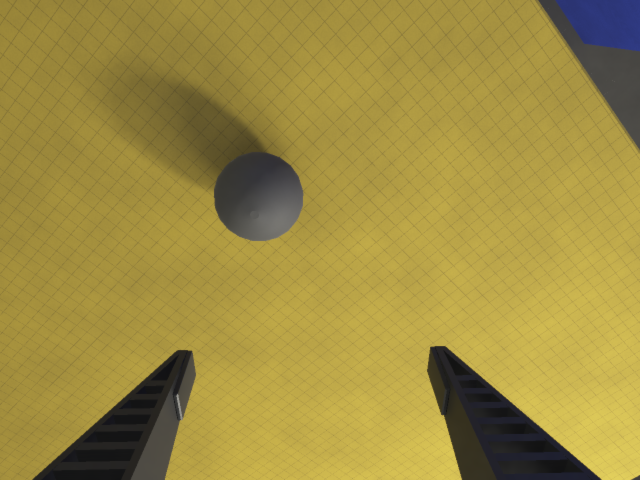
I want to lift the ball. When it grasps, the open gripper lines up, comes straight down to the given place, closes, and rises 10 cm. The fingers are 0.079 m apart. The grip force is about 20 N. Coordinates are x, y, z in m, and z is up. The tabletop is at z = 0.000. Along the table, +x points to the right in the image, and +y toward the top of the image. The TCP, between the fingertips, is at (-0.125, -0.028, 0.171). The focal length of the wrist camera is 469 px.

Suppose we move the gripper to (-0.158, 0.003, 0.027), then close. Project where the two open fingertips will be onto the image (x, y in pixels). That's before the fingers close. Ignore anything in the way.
(185, 151) and (321, 150)

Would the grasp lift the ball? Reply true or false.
false

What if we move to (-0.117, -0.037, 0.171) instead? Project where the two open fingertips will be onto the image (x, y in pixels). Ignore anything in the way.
(222, 380) and (450, 377)

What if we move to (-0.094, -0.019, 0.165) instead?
(288, 328) and (518, 324)

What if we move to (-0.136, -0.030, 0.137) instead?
(187, 307) and (383, 304)

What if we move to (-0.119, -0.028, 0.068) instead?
(247, 230) and (394, 228)

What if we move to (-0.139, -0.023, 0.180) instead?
(141, 368) and (392, 364)

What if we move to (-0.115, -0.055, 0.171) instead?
(233, 419) and (450, 415)

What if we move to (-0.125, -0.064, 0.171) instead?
(206, 438) and (418, 433)
